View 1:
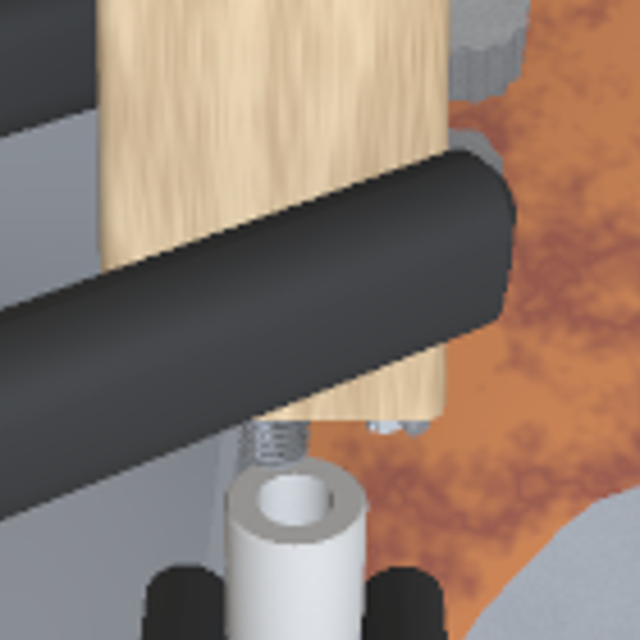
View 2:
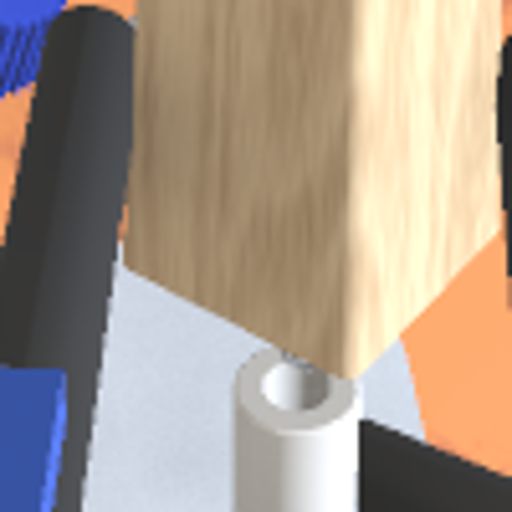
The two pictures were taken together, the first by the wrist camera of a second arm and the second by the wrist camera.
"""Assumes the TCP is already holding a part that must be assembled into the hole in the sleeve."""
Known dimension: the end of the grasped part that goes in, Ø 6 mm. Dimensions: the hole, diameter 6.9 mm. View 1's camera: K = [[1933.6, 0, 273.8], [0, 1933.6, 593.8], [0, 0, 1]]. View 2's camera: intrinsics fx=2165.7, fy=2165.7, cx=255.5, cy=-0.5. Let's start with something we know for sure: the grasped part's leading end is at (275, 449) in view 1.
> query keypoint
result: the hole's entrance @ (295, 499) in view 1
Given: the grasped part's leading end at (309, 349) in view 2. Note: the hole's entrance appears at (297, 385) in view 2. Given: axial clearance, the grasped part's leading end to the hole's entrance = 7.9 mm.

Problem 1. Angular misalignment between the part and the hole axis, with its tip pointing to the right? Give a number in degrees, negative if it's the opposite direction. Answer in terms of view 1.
0.0

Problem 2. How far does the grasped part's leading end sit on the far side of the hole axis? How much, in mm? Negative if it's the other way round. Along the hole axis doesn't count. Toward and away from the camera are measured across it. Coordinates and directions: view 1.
-2.5

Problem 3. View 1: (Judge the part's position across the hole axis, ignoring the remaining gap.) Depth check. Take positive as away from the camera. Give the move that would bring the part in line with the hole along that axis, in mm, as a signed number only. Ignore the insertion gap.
+2.5
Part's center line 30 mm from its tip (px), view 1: (275, 140)
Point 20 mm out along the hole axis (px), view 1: (297, 316)
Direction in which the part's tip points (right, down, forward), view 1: [0.00, 0.72, 0.70]
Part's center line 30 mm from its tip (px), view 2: (317, 106)
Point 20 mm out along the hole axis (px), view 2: (301, 235)
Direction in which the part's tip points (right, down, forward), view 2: [-0.01, 0.81, 0.58]
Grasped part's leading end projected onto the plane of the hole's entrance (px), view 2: (307, 407)
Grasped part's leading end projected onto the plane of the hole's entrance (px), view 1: (275, 518)

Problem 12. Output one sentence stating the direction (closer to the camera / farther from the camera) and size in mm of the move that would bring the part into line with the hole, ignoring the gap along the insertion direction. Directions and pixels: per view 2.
Move it 2.9 mm farther from the camera.

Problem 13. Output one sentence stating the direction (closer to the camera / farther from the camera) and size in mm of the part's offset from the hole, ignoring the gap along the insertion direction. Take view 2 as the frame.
The part is 2.9 mm closer to the camera.
